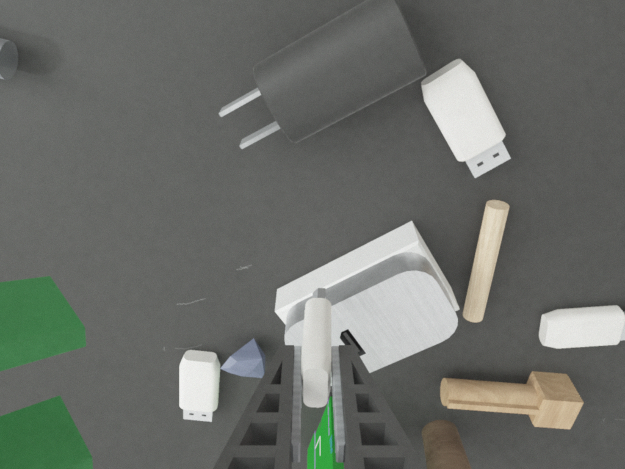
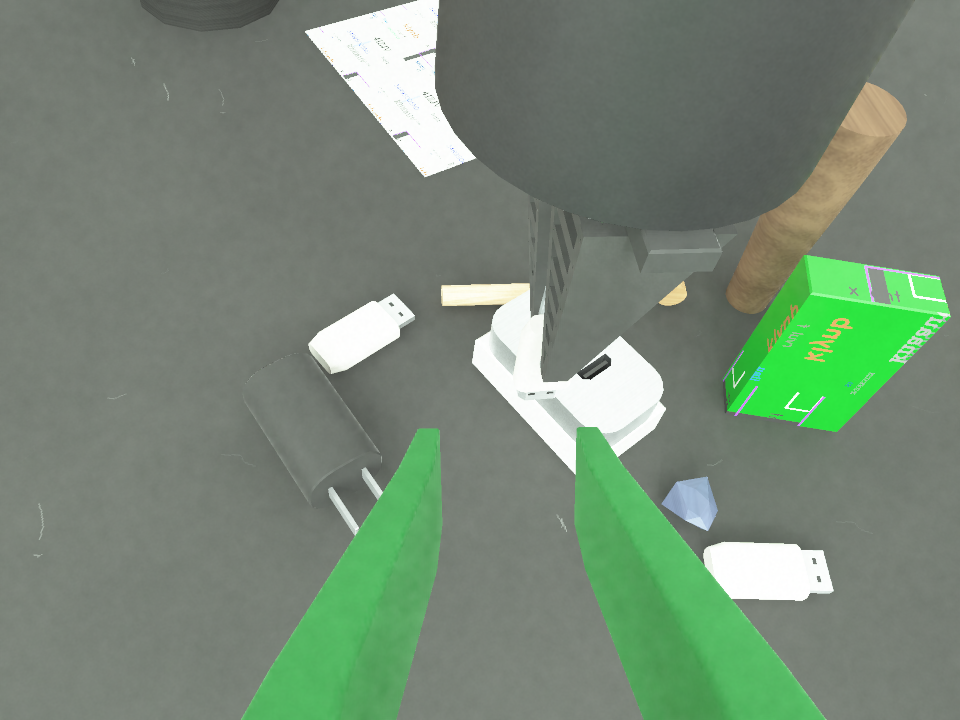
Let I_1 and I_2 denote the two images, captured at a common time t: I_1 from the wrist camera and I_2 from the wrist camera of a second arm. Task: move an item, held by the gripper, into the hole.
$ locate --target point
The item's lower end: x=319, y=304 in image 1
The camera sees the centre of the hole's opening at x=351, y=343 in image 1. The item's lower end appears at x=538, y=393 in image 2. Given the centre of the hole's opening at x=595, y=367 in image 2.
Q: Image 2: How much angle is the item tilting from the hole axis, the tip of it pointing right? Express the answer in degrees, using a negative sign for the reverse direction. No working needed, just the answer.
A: 1.1

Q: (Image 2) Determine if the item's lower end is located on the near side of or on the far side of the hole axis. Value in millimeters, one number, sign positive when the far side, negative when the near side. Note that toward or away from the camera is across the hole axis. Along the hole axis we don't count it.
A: -22.5

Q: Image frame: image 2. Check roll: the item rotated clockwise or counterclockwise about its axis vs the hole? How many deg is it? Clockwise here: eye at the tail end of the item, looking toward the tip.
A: 31.8° clockwise

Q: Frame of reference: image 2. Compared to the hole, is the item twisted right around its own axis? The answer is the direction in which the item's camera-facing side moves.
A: No
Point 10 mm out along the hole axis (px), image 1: x=353, y=362
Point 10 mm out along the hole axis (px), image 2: x=602, y=351
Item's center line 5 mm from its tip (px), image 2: x=539, y=386
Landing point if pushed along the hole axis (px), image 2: x=535, y=403
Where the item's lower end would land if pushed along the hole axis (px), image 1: x=318, y=292
